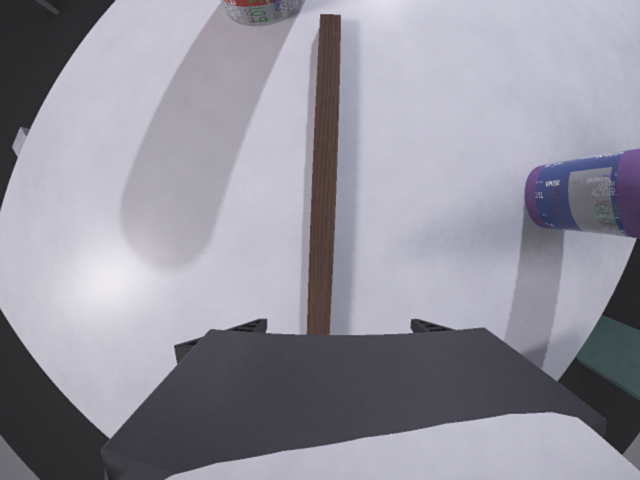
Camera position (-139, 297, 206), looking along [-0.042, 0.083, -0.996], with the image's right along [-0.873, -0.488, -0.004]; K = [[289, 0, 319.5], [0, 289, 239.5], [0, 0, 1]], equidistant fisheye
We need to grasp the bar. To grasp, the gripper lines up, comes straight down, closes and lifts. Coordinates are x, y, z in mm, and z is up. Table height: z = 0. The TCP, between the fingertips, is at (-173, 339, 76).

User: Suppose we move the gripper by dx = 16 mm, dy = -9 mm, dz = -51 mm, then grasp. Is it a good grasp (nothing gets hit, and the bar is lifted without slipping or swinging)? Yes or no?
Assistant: No

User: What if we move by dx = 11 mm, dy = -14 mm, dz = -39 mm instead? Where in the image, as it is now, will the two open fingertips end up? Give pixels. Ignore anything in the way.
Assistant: (272, 271) and (388, 273)

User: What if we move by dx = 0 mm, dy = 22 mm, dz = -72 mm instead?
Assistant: (271, 311) and (366, 312)

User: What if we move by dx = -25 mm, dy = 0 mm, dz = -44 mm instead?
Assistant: (314, 315) and (420, 314)

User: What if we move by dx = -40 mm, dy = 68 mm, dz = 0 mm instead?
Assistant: (280, 440) and (397, 439)
